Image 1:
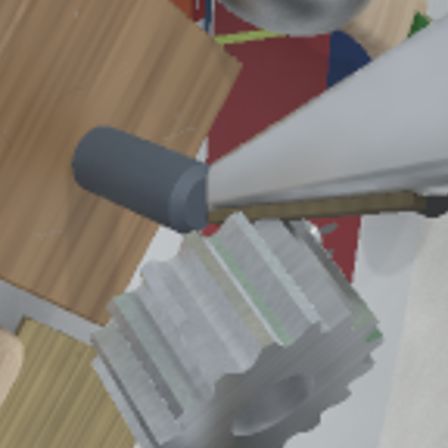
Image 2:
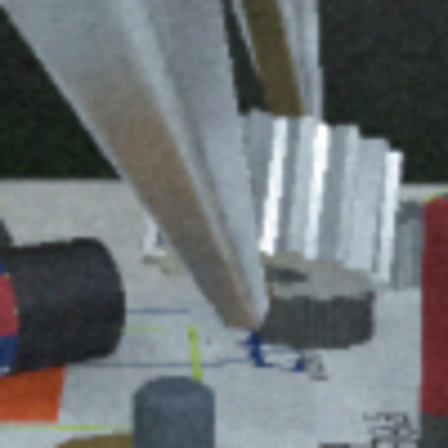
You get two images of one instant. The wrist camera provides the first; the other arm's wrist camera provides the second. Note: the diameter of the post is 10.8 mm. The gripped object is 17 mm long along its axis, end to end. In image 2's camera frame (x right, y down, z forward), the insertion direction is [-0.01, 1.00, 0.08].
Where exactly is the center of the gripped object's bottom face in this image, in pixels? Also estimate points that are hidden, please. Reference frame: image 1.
(203, 302)

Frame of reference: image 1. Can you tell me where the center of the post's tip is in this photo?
(203, 203)

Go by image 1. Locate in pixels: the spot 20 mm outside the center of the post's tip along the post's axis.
(311, 251)

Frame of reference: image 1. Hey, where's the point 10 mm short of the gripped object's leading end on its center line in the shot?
(242, 360)

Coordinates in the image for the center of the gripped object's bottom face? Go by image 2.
(264, 273)

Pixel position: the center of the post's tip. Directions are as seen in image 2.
(173, 384)

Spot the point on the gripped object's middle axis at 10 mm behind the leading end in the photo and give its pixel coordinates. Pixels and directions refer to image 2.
(273, 199)

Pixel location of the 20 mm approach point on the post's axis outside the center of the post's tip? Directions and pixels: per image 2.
(174, 230)

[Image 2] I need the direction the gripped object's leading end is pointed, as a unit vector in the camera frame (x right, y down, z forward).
[-0.11, 0.93, -0.34]

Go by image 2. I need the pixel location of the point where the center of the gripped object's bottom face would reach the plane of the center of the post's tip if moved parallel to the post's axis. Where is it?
(263, 367)

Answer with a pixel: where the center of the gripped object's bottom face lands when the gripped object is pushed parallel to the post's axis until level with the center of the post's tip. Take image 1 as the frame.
(138, 268)

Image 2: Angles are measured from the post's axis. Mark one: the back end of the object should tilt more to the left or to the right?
left

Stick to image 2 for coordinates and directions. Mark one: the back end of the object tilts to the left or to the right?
right

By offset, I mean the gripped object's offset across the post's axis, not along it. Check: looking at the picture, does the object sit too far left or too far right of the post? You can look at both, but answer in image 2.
Too far right

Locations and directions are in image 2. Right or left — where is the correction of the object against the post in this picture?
Left

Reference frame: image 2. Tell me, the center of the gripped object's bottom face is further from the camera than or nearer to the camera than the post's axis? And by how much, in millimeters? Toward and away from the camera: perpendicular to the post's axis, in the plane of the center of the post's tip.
Further, 7 mm

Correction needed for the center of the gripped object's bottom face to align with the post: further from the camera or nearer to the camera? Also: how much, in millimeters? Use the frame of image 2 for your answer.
Nearer, 7 mm

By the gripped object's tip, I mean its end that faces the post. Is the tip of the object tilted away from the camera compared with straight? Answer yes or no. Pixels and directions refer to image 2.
no

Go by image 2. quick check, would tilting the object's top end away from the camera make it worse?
yes

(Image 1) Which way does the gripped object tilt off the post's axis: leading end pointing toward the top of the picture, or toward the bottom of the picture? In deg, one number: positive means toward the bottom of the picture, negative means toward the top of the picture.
-25

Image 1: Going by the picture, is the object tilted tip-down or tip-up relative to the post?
tip-up
